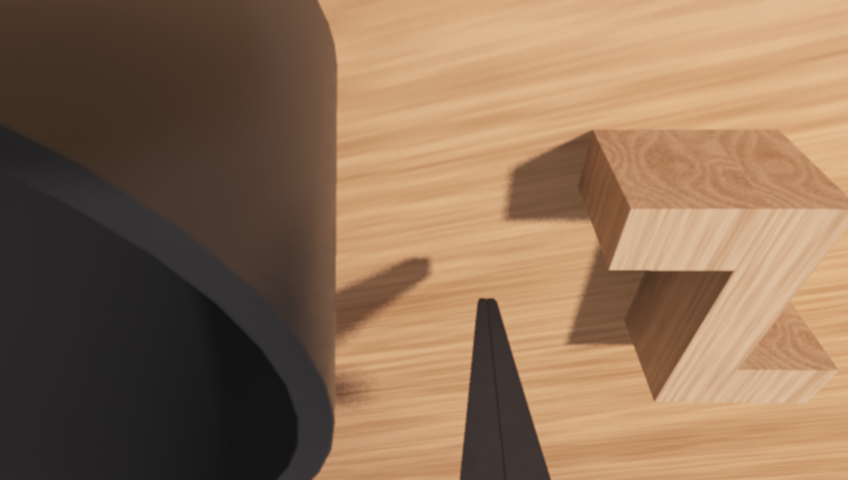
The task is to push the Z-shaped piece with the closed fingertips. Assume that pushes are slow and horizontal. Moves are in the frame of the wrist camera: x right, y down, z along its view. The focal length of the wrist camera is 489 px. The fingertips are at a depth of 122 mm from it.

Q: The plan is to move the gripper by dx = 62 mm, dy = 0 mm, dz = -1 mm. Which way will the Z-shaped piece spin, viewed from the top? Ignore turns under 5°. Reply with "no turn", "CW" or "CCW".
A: no turn

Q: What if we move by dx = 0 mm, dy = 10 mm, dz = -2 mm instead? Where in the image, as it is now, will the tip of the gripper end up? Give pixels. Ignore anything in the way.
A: (486, 348)

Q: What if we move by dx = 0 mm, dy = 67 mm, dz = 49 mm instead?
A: (467, 479)

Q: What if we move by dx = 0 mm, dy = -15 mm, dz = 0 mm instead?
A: (485, 244)

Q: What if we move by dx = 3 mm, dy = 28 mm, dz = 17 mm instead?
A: (488, 396)

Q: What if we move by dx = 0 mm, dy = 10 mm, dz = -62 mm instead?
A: (549, 454)

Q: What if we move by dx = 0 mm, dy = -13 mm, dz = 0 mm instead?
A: (485, 255)
